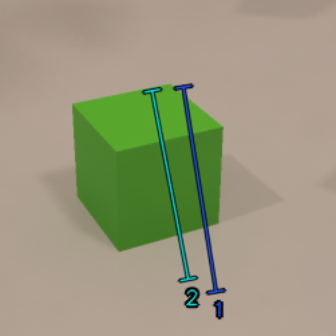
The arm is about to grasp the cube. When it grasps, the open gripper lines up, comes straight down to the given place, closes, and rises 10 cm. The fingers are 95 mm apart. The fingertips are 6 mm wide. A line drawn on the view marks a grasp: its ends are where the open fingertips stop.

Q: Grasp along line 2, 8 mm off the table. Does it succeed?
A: Yes
